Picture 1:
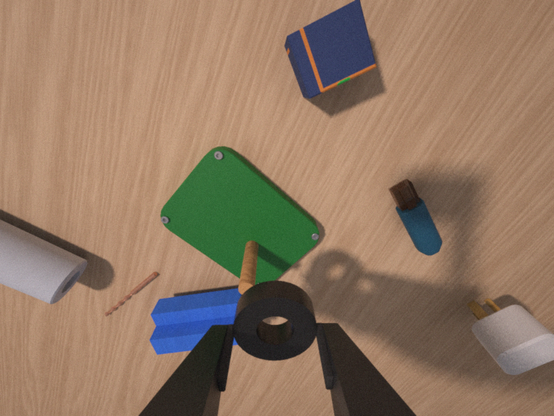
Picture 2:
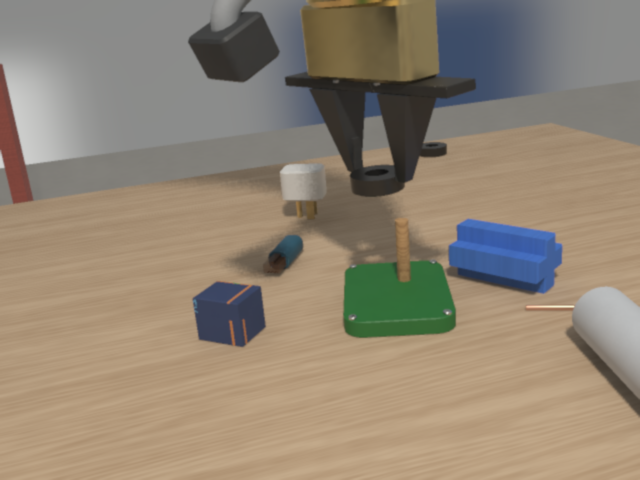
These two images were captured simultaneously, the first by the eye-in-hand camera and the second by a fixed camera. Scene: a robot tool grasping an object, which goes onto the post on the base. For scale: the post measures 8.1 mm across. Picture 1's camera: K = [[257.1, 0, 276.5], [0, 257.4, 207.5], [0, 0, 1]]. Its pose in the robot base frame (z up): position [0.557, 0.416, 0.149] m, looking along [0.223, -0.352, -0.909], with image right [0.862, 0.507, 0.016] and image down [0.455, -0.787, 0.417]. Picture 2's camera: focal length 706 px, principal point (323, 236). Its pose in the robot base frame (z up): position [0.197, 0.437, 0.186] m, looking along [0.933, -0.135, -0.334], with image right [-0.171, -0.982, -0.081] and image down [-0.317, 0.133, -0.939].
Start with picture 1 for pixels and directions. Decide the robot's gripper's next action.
Swing the object's back end 3° away from the camera, pivoting on its leading end. Shift the object 13.7 mm left and 5.7 mm away from the camera. Then slide it straight on.
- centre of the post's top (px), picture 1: (246, 289)
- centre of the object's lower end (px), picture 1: (274, 311)
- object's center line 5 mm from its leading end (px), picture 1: (275, 320)
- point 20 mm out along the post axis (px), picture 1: (242, 322)
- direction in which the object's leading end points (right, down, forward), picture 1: [-0.02, -0.38, 0.93]
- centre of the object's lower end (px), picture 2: (378, 188)
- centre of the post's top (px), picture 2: (401, 219)
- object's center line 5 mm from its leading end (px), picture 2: (377, 180)
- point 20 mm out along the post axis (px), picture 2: (400, 188)
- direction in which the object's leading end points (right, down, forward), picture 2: [0.11, 0.93, 0.36]
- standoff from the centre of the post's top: 18.8 mm
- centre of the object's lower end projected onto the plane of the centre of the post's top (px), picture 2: (379, 217)
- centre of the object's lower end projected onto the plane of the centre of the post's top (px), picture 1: (274, 281)
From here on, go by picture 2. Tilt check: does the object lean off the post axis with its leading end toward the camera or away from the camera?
away
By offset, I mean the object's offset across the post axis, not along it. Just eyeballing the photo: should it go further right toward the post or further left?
It should go further right.
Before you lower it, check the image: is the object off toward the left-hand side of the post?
Yes
